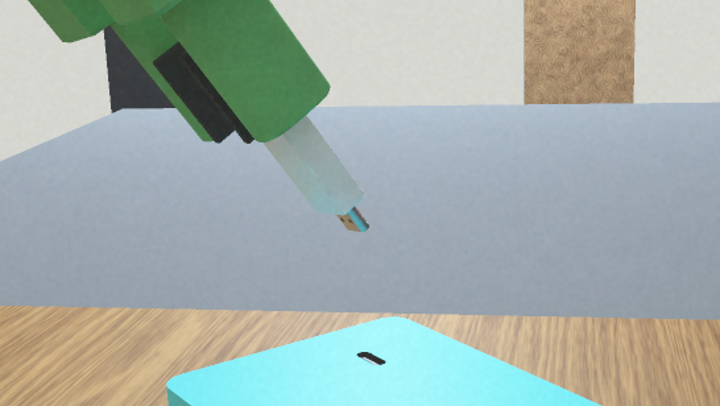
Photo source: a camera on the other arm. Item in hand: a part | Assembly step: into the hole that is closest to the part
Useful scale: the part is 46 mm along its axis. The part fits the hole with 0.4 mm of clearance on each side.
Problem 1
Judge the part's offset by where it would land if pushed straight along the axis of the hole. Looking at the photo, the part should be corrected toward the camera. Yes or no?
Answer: Yes

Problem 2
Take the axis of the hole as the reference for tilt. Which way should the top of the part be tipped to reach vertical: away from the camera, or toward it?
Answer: away

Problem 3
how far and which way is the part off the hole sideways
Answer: 1.5 mm left

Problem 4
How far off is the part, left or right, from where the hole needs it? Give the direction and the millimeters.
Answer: 1.5 mm left

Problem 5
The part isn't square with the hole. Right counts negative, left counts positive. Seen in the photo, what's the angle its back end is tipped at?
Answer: 32°

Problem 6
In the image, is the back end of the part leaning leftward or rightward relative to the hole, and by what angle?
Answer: Leftward, 32°
